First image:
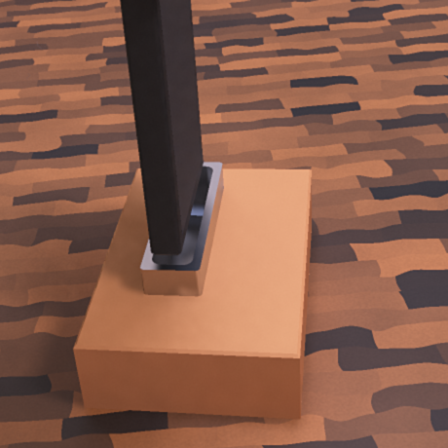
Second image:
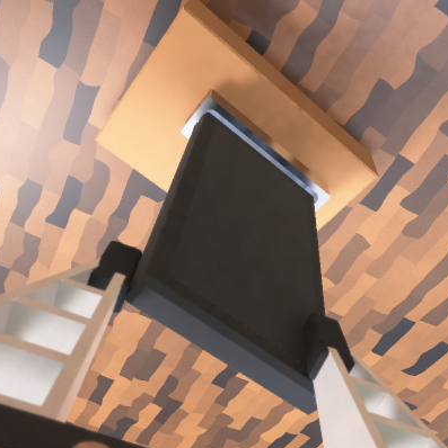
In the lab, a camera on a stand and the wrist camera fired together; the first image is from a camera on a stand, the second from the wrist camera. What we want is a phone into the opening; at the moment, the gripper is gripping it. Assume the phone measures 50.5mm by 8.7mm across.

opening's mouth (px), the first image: (184, 211)
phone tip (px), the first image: (179, 208)
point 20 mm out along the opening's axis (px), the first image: (179, 154)
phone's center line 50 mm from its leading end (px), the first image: (164, 53)
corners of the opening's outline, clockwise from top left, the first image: (178, 166), (214, 166), (191, 265), (150, 264)
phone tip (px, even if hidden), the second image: (255, 163)
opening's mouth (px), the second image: (257, 165)
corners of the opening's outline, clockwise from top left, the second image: (209, 106), (321, 197), (300, 217), (189, 131)
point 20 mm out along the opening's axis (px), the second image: (255, 190)
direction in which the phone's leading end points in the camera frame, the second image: [0.09, -0.58, 0.81]
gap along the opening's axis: 2 mm
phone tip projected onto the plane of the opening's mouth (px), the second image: (256, 160)
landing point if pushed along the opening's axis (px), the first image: (179, 214)
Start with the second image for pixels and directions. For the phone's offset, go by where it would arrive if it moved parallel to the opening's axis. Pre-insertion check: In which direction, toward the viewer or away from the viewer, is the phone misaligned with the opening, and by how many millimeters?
Toward the viewer, 2 mm
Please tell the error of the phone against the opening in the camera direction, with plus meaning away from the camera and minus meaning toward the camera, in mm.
-2 mm
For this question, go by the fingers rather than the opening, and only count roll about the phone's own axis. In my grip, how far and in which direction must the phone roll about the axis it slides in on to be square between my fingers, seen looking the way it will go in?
18° counterclockwise
